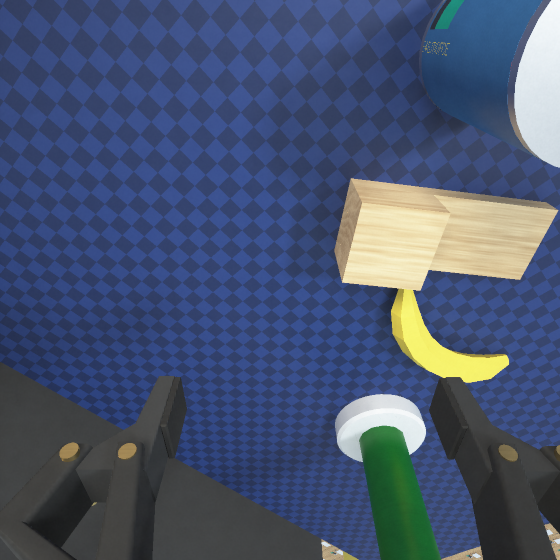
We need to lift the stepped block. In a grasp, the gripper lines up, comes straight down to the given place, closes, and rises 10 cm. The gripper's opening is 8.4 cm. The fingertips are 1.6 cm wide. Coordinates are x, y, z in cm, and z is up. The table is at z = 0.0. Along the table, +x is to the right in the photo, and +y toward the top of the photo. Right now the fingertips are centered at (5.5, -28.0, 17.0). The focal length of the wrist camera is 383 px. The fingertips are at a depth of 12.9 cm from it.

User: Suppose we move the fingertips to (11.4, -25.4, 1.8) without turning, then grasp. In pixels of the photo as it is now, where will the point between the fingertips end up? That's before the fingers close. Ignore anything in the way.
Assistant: (389, 175)

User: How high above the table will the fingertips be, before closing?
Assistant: 1.8 cm

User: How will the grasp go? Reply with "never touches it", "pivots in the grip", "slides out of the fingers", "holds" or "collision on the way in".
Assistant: slides out of the fingers
